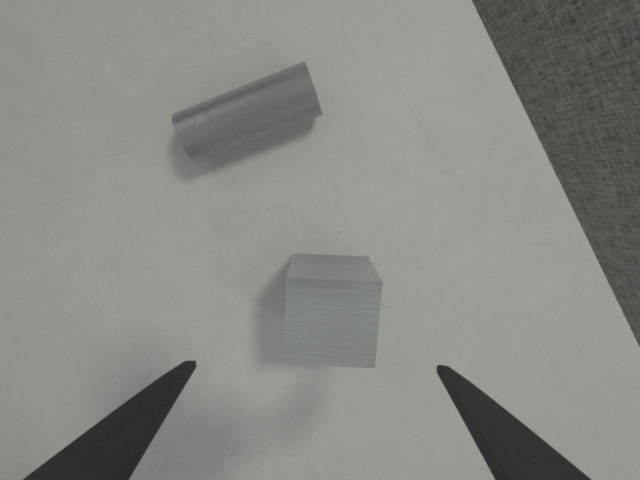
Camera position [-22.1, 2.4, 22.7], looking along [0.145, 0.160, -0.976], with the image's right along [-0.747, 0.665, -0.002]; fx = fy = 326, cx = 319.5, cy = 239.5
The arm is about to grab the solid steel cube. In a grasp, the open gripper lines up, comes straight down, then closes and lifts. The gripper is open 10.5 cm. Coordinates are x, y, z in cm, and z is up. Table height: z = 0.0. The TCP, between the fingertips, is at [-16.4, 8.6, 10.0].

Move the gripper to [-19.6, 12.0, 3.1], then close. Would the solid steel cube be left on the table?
Yes.

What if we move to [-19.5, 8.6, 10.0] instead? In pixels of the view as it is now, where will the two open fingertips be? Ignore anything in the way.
[248, 319] and [496, 323]

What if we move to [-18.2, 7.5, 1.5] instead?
[248, 263] and [404, 266]

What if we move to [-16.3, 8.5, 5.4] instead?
[223, 316] and [406, 319]

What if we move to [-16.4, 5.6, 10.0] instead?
[144, 316] and [393, 321]

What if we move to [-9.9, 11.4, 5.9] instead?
[181, 418] and [356, 421]

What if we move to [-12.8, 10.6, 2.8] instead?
[220, 353] and [375, 356]

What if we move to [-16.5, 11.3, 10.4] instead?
[239, 408] and [480, 413]

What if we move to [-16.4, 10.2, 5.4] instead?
[245, 337] and [426, 340]
